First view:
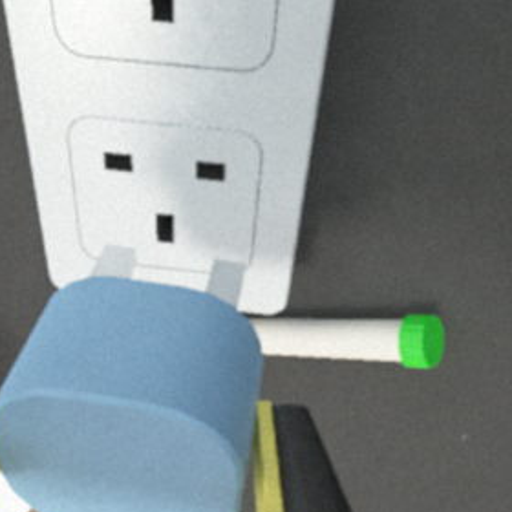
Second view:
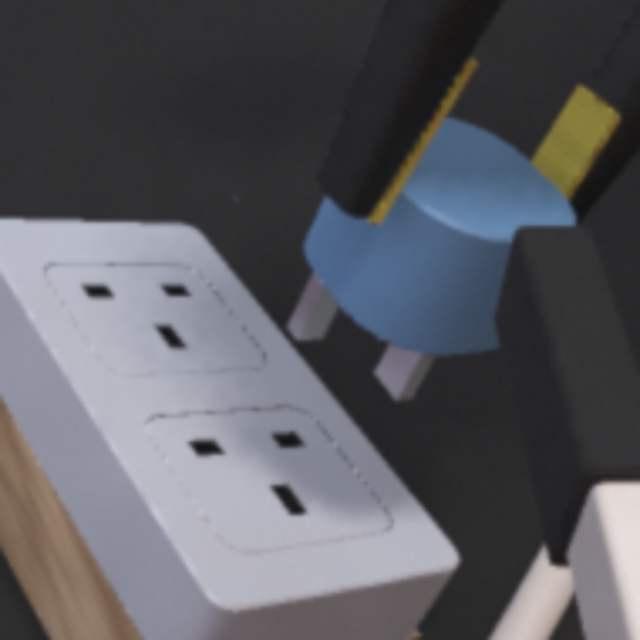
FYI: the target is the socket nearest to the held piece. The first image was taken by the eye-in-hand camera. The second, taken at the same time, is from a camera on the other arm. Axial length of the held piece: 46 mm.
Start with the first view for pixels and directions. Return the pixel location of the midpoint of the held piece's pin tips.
[175, 296]
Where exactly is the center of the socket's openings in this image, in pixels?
[164, 202]
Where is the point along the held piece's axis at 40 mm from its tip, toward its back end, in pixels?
[124, 448]
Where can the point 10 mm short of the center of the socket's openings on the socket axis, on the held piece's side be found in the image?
[157, 224]
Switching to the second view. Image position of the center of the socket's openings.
[270, 474]
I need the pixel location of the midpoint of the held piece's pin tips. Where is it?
[371, 362]
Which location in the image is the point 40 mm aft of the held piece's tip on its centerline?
[456, 198]
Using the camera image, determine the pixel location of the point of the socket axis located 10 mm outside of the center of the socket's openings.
[289, 439]
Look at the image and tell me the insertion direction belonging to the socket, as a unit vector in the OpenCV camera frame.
[-0.36, 0.81, 0.46]
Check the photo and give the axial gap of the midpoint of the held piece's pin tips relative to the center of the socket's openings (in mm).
32.3 mm
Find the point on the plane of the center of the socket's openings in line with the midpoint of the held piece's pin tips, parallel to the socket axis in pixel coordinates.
[306, 480]
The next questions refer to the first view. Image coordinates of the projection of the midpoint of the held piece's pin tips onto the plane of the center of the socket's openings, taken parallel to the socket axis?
[196, 215]
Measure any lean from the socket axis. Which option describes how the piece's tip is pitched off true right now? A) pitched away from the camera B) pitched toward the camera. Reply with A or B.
B
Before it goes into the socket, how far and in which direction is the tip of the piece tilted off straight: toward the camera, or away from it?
2° toward the camera
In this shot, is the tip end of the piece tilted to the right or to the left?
It's tilted to the right.
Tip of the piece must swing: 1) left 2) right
1
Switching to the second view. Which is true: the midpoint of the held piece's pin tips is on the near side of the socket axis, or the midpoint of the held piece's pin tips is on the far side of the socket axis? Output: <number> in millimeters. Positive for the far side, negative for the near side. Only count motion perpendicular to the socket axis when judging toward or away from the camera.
4.5
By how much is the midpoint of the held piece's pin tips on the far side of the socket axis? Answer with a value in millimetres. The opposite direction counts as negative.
4.5
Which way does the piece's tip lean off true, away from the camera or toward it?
Away
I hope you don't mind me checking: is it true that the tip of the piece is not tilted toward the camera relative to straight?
Yes
